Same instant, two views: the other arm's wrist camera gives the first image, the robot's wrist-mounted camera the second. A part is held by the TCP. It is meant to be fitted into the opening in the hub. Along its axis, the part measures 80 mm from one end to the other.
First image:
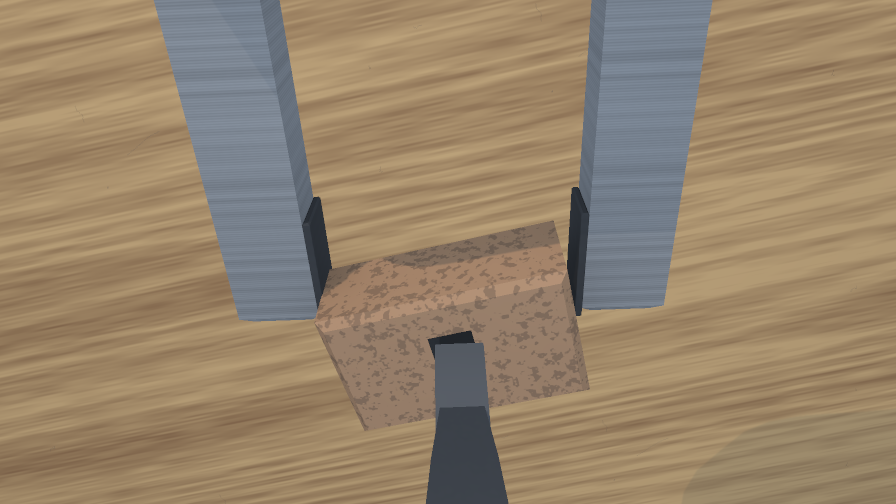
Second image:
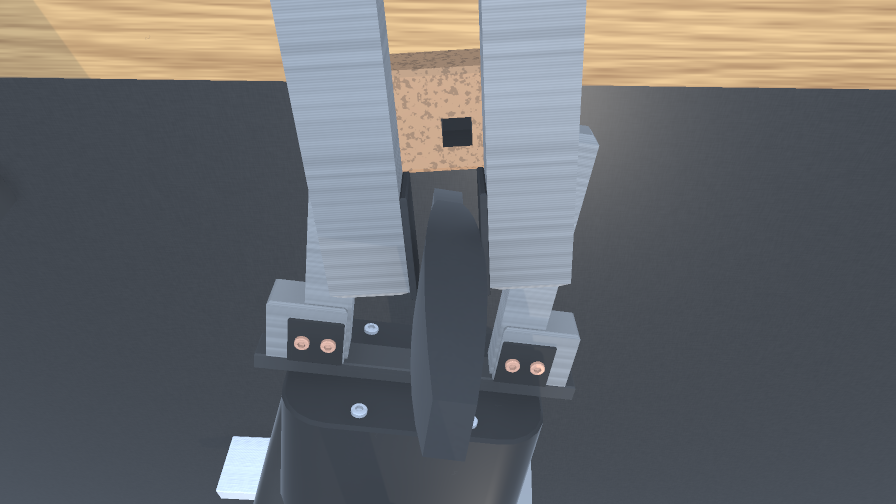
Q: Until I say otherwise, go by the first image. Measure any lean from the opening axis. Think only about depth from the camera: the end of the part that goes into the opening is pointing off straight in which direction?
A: Toward the camera

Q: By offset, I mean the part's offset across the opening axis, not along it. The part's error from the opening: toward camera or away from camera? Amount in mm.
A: Toward camera, 11.6 mm.

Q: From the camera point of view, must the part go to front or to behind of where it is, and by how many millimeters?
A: To behind, 11.6 mm

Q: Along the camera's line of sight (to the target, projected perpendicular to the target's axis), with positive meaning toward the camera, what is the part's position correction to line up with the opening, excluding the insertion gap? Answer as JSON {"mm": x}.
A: {"mm": -11.6}

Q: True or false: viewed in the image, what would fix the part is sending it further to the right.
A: False

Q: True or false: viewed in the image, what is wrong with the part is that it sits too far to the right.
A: True

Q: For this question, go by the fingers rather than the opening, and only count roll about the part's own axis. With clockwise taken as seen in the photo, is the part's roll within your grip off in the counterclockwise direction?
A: No

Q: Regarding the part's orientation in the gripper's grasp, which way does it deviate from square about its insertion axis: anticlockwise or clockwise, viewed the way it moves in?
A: Clockwise

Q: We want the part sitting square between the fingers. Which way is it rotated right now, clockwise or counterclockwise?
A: Right now it's rotated clockwise, by 12°.

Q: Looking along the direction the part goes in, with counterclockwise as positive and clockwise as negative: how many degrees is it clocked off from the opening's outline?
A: -12°

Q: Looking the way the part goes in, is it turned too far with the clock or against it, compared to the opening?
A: With it

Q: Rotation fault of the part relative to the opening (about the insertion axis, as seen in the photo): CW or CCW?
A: CW
